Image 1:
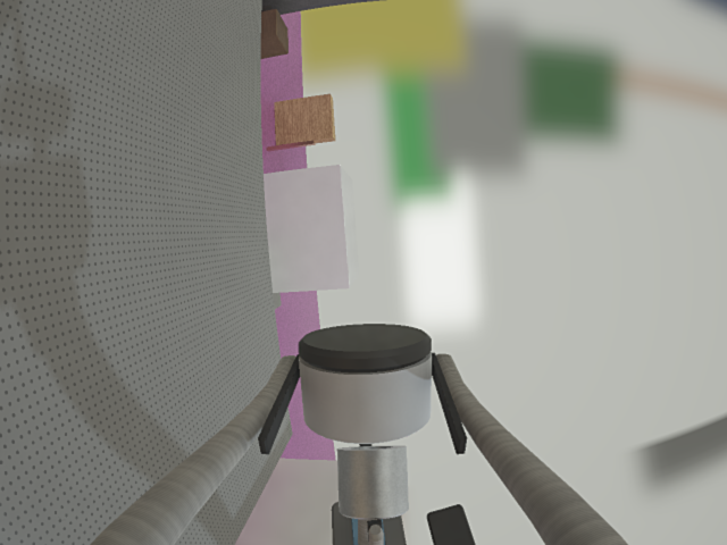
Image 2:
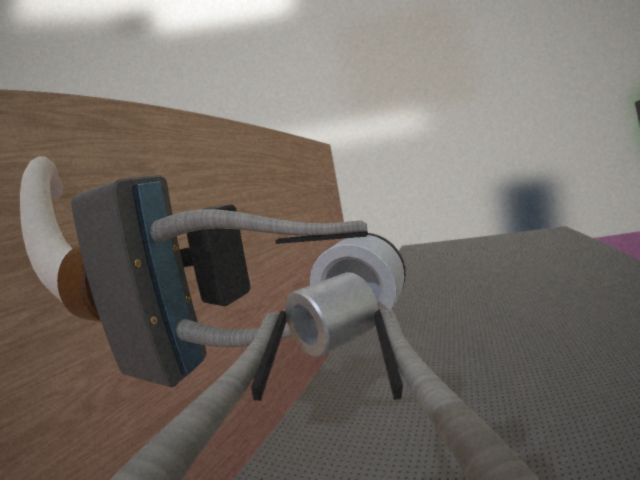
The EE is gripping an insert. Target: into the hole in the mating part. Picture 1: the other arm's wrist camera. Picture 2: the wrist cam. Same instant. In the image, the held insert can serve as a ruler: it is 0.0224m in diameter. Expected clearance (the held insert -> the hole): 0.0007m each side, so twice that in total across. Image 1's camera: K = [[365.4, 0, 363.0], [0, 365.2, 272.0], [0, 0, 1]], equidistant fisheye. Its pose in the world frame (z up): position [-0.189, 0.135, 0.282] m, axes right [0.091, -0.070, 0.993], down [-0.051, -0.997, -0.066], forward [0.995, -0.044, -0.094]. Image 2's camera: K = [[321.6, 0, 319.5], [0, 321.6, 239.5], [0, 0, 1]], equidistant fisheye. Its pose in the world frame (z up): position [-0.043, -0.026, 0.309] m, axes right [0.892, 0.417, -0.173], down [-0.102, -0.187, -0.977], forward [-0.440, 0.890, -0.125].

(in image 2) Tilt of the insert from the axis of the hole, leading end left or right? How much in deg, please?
27 deg right
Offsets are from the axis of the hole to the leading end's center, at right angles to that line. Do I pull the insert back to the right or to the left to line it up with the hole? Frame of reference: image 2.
left
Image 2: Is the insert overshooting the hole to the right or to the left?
right
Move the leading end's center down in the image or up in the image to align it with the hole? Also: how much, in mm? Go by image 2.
1.8 mm down
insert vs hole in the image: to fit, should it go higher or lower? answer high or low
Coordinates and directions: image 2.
low
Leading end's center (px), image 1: (371, 447)
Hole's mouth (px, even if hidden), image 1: (367, 414)
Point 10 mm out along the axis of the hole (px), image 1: (368, 443)
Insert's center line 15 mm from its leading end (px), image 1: (373, 491)
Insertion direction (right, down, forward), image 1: [-0.03, -1.00, -0.05]
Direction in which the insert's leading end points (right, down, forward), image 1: [-0.03, -0.91, 0.41]
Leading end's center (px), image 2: (354, 302)
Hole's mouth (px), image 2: (350, 288)
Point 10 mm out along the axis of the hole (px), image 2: (342, 298)
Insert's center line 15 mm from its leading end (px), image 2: (321, 317)
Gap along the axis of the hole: 15.7 mm
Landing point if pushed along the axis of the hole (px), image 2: (367, 287)
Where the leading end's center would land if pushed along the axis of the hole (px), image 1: (370, 404)
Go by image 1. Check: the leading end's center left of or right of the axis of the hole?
Right
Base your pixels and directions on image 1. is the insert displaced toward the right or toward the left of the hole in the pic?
toward the right
